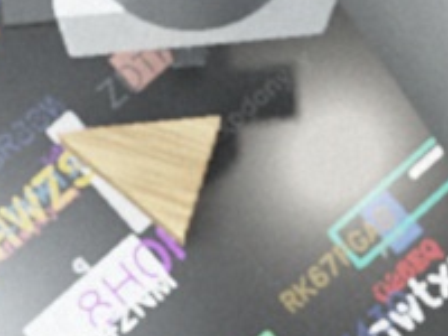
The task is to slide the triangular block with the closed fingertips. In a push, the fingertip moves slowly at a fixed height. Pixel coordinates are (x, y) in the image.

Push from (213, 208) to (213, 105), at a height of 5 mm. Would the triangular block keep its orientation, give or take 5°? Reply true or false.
false
